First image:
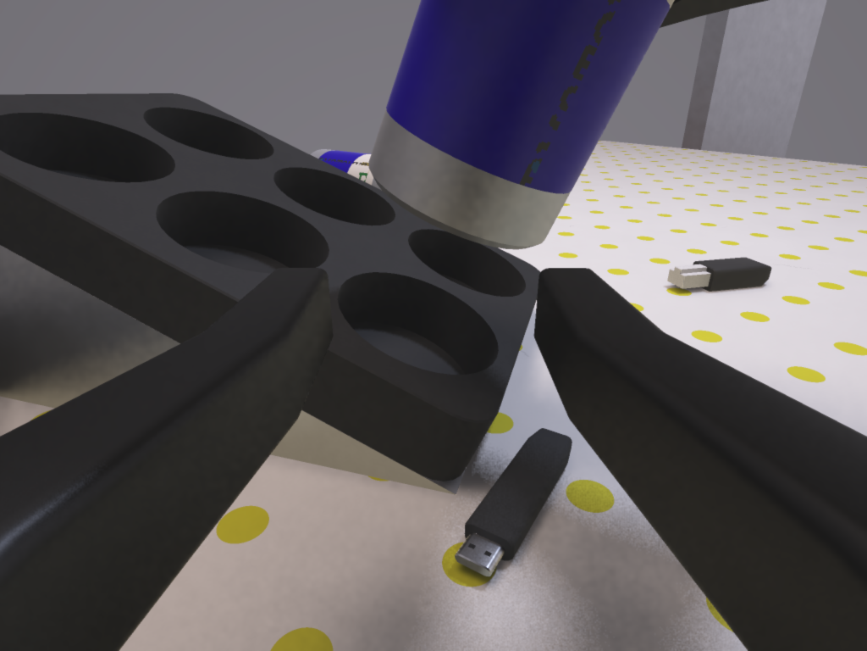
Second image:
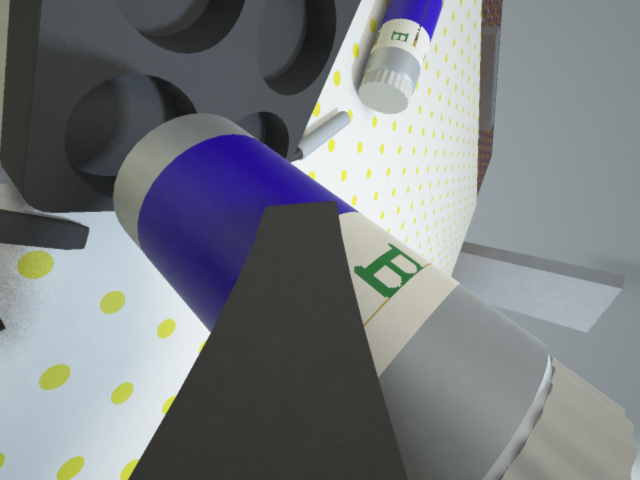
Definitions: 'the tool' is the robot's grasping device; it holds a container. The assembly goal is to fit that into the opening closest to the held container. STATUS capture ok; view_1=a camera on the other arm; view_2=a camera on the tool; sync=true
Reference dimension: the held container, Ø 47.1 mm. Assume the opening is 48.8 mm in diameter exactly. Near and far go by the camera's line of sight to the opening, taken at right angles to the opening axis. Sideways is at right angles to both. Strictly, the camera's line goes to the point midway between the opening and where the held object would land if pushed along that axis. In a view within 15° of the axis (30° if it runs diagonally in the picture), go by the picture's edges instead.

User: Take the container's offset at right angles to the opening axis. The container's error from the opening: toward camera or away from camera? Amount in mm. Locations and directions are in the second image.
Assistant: Toward camera, 4 mm.
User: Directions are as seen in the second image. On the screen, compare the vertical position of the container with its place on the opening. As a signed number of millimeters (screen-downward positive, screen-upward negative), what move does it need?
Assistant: +1 mm
